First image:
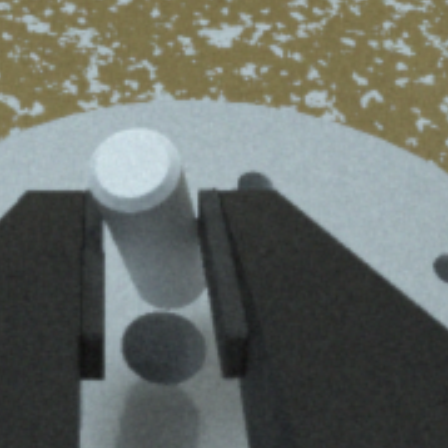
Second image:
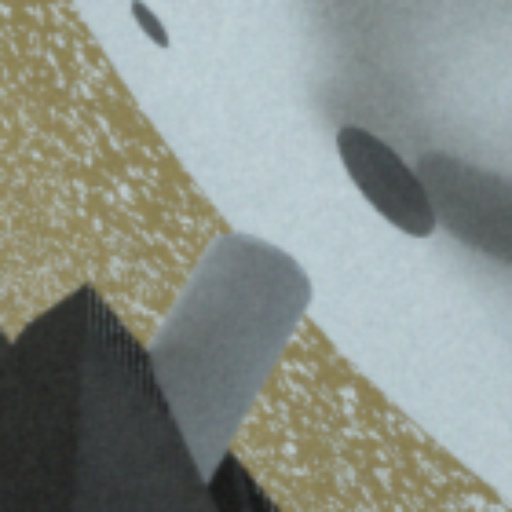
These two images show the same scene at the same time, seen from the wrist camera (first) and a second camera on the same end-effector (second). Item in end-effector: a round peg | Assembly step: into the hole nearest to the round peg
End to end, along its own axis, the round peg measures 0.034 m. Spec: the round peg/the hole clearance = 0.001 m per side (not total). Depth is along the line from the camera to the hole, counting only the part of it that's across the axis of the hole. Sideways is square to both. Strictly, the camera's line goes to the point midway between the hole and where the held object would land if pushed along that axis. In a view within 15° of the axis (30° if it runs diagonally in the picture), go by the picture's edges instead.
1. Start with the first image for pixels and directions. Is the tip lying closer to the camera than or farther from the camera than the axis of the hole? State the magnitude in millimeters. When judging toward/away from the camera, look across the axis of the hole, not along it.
Farther, 4.5 mm
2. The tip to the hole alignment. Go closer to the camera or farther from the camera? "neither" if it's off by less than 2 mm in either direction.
Closer
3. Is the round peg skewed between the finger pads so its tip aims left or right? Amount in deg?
Right, 11°
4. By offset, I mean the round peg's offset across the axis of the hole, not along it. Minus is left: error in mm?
-1.6 mm
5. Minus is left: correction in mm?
1.6 mm
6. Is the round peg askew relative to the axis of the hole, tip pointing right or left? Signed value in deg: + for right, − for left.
13
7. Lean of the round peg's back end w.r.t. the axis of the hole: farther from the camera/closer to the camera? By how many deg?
Closer, 15°
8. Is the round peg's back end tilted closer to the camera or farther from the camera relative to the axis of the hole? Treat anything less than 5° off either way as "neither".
Closer
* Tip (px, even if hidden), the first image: (172, 277)
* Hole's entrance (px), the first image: (164, 347)
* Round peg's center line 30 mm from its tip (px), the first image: (138, 181)
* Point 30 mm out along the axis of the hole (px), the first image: (197, 229)
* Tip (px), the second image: (267, 258)
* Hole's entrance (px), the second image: (385, 182)
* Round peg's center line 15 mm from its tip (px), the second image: (188, 395)
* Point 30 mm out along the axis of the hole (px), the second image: (137, 388)
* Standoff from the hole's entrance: 12.1 mm
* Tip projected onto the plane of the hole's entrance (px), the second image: (360, 180)
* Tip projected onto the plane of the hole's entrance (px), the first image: (160, 320)
